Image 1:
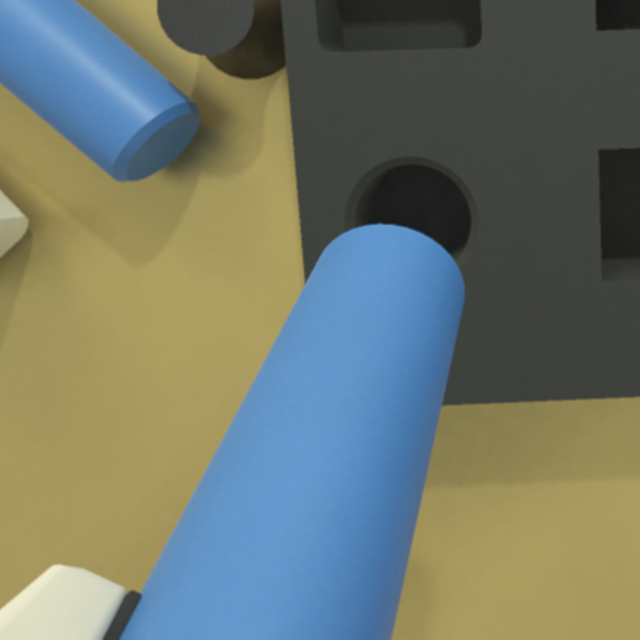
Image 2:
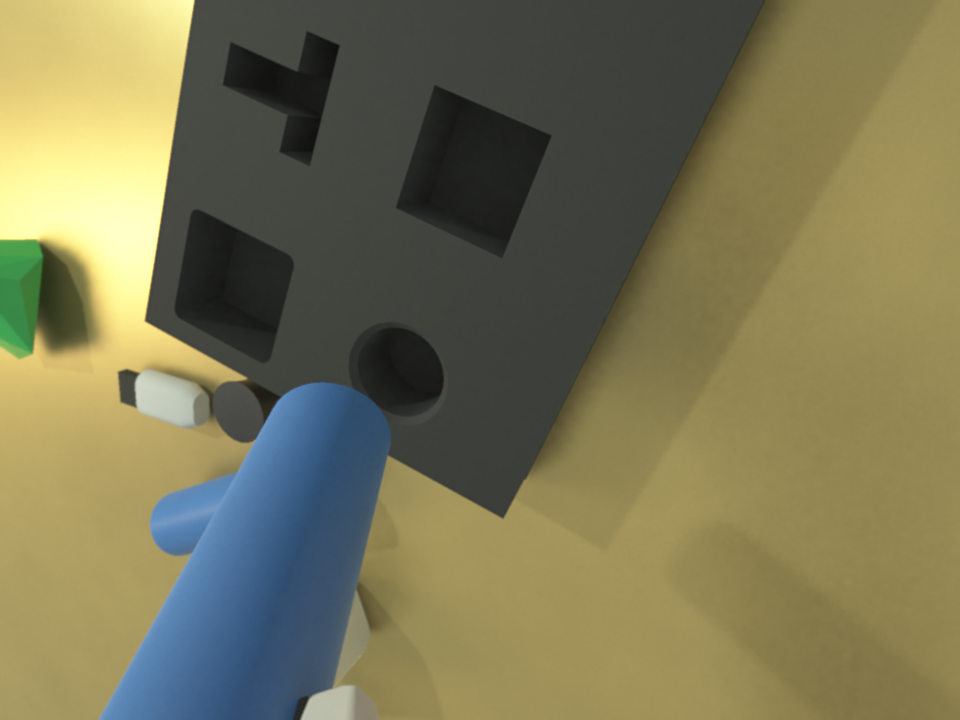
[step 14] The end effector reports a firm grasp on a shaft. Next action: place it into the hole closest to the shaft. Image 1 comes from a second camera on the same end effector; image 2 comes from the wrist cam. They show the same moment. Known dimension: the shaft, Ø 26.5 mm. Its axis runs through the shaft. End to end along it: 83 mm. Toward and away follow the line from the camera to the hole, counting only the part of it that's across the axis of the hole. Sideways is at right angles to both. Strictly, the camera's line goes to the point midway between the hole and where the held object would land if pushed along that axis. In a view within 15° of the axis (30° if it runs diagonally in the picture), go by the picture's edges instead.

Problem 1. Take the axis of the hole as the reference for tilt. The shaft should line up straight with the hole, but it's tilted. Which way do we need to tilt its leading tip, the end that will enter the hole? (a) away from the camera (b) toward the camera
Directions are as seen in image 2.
b
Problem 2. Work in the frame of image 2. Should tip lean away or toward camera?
toward
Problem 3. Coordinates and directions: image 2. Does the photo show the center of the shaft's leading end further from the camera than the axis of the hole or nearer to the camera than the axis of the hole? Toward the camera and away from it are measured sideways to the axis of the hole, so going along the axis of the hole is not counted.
nearer
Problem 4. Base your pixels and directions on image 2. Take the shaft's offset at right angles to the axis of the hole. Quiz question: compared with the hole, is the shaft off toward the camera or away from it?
Toward it
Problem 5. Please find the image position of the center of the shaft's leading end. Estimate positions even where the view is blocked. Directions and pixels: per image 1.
[392, 282]
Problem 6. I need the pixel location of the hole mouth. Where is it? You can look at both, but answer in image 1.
[411, 223]
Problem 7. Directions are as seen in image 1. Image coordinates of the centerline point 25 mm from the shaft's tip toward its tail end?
[357, 378]
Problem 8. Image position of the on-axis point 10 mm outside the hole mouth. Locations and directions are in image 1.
[404, 231]
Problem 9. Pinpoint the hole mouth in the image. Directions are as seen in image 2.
[397, 375]
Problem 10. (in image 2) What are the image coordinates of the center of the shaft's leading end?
[332, 429]
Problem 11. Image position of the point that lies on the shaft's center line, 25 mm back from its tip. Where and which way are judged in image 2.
[302, 506]
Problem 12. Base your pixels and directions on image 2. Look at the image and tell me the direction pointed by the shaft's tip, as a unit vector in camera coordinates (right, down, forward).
[0.01, -0.48, 0.88]
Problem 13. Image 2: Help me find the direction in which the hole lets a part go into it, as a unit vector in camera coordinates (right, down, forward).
[0.32, -0.30, 0.90]
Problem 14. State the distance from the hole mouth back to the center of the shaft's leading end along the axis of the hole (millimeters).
41.4
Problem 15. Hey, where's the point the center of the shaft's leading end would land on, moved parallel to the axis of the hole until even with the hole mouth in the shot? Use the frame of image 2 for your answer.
[410, 370]
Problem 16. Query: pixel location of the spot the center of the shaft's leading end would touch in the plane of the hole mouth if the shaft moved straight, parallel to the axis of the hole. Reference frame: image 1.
[426, 236]
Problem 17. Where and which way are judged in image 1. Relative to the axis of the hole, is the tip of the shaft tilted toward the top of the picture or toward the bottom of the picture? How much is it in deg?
20 degrees up
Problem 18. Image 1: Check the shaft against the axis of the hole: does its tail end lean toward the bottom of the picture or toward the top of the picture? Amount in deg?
20 degrees down
